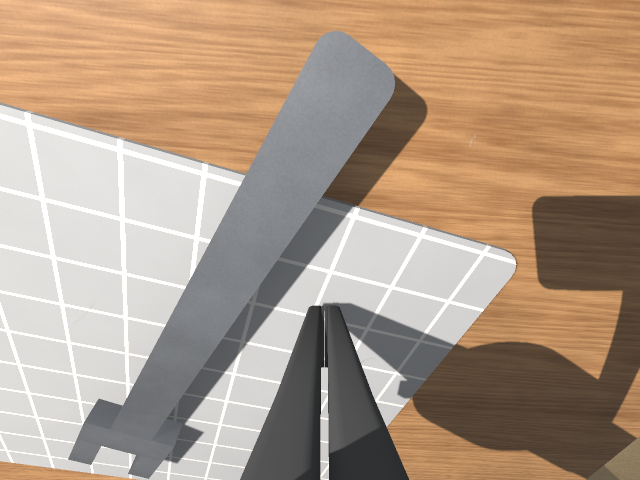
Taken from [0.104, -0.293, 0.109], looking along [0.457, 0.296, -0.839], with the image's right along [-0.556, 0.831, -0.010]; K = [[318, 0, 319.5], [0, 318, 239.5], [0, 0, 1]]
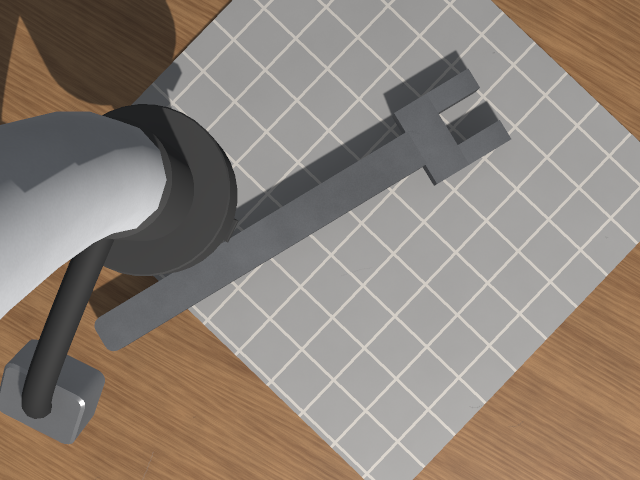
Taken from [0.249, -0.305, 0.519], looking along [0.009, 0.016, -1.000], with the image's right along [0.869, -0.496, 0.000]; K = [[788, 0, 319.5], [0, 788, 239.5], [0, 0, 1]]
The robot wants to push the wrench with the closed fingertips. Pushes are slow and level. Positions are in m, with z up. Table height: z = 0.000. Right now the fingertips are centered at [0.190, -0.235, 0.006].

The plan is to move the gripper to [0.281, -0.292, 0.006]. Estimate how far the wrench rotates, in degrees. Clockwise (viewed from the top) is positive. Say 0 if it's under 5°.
0

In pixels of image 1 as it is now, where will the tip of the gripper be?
[138, 367]

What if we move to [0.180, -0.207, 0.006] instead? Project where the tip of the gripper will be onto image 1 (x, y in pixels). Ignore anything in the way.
[386, 320]

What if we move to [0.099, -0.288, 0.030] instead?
[358, 29]
